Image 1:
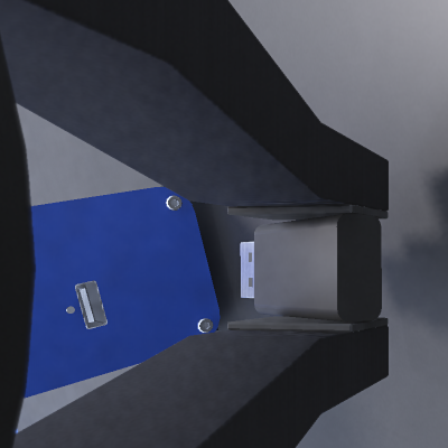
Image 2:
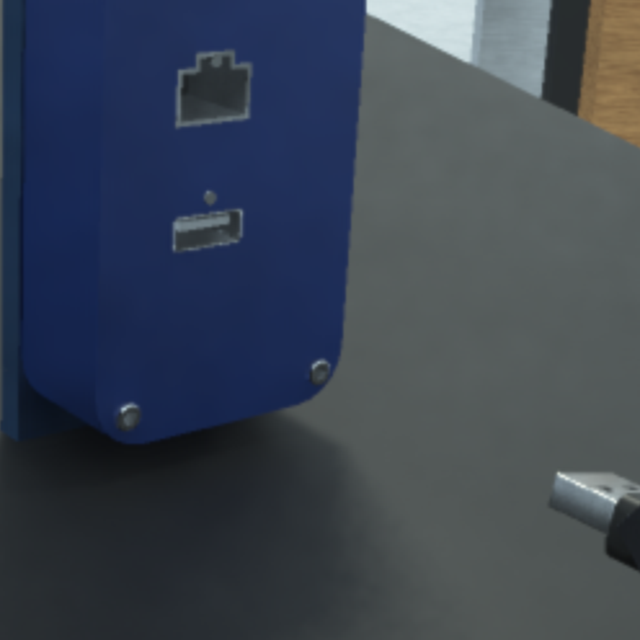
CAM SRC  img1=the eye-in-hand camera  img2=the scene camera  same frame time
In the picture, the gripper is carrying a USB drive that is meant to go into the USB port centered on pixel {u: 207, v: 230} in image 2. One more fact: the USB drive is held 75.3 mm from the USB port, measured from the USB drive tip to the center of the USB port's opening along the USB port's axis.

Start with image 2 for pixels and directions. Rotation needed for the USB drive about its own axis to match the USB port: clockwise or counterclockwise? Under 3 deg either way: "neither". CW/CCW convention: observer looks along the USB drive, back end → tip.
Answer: Counterclockwise

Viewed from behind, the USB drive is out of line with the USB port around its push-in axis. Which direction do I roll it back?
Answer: Counterclockwise

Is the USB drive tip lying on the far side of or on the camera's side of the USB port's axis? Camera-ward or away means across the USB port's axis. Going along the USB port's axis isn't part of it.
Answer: Far side

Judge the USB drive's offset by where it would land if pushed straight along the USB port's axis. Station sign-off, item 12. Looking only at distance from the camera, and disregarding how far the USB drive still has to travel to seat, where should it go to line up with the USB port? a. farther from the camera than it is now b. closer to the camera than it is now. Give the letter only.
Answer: b

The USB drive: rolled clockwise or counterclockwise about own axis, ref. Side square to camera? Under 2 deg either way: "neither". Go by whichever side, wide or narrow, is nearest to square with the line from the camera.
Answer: Counterclockwise

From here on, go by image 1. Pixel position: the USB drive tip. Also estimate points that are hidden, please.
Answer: (250, 270)

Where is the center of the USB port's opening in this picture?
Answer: (91, 304)

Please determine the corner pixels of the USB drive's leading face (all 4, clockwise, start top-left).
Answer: (240, 242), (260, 242), (260, 297), (240, 297)

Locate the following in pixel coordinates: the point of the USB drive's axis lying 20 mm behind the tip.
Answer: (290, 269)

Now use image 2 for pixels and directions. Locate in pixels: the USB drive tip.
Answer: (580, 489)

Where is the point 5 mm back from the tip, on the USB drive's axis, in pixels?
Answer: (609, 503)

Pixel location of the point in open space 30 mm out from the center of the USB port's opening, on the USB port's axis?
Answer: (331, 284)

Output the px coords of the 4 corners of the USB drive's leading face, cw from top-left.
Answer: (555, 473), (613, 473), (605, 505), (546, 506)

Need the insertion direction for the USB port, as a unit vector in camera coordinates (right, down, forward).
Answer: [-0.64, -0.30, 0.71]

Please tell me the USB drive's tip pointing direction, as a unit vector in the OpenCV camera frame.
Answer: [-0.64, -0.29, 0.71]

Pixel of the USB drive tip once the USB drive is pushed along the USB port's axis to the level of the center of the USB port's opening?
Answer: (233, 320)

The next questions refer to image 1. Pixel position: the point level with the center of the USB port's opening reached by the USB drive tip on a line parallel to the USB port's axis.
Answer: (145, 270)

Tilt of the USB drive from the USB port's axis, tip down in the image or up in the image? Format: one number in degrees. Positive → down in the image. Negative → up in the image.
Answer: 0

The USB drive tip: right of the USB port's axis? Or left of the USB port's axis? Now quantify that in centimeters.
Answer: 1.39 cm right
